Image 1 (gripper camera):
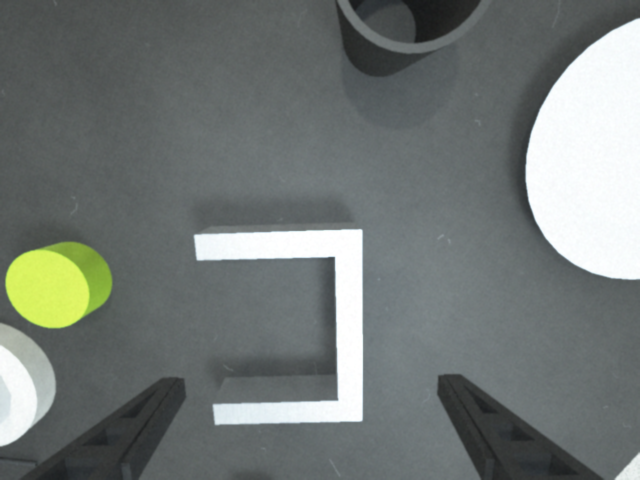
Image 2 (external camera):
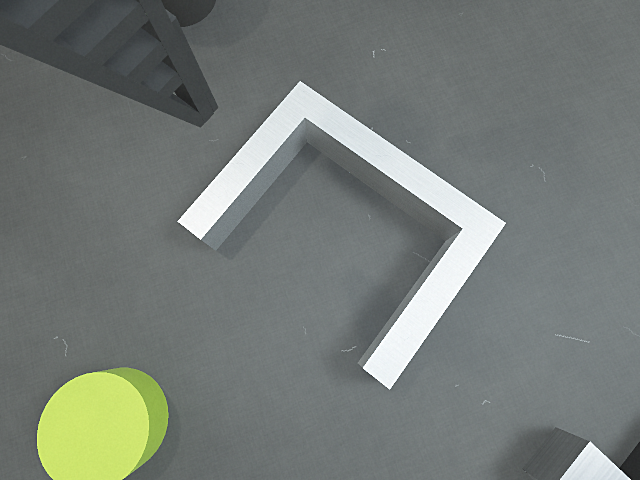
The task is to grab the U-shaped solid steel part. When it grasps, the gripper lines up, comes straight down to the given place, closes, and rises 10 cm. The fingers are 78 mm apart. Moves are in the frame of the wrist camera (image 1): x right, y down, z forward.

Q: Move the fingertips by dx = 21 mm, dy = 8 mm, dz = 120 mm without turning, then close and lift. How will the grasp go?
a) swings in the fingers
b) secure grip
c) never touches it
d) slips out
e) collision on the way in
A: b
